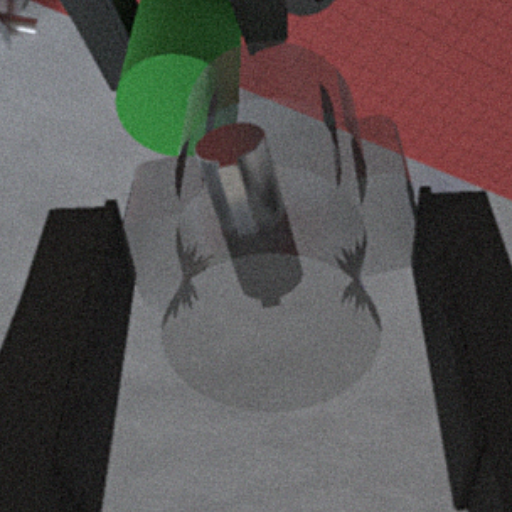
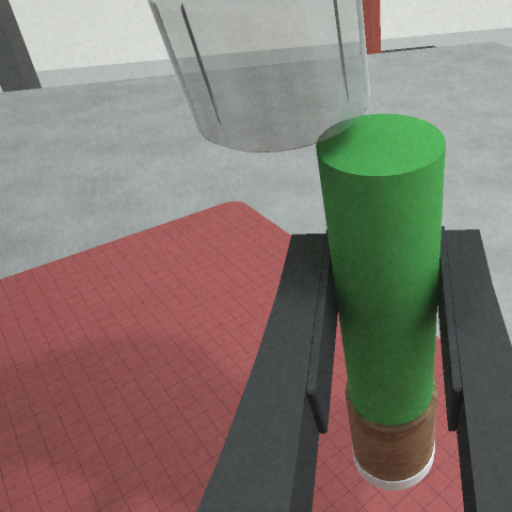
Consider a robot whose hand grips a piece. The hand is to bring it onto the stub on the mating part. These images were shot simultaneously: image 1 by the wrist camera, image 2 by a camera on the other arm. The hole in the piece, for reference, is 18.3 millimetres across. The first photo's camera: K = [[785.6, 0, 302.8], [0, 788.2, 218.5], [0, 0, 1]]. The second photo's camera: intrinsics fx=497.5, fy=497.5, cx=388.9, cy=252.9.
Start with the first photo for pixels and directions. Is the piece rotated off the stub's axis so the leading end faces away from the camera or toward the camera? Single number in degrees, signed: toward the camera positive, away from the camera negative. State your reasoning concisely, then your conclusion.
Leading end at [271, 119]
30 mm back along its center line: [271, 249]
If it were straight, that would be at [272, 268]
The difference has a component of 17.7 px toward the camera
At about 6.24 px/mm, that's 17.7 / 6.24 = 2.8 mm
Its rear end leans asin(2.8 / 30) = 5° that way, so its leading end points away from the camera
Final answer: -5
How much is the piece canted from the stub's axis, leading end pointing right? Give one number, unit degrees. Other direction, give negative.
1
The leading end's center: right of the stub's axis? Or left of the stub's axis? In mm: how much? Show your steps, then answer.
Leading end at [271, 119], stub at [177, 108]
Gap along the axis ≈ 4.4 mm
Pushed straight on, it lands at [271, 102]
Its miss has a component of 93.2 px right
Scale that way ≈ 6.76 px/mm
Offset = 93.2 / 6.76 = 13.8 mm
Final answer: 13.8 mm right
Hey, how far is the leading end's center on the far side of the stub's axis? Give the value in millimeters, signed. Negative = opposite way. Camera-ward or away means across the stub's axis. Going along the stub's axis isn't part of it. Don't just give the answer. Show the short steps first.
The first photo: leading end at [271, 119], stub at [177, 108]
The second photo: leading end at [283, 103], stub at [380, 141]
Let g be the gap along the axis, d the offset away from the first photo's camera, and s the offset to the right in the first photo
s ≈ 13.8 mm
In the first photo it looks -0.6 mm out along the axis: 0.56 g + 0.82 d - 0.08 s = -0.6
In the second photo it looks 5.8 mm out along the axis: 0.88 g + 0.42 d + 0.21 s = 5.8
Solving: g = 4.5 mm, d = -2.4 mm
Final answer: -2.4
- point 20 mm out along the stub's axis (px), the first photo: [164, 194]
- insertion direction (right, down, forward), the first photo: [-0.04, -0.67, 0.74]
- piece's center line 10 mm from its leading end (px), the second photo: [266, 31]
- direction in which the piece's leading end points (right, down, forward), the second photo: [0.05, 0.70, 0.72]
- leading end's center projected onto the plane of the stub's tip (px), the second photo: [288, 132]
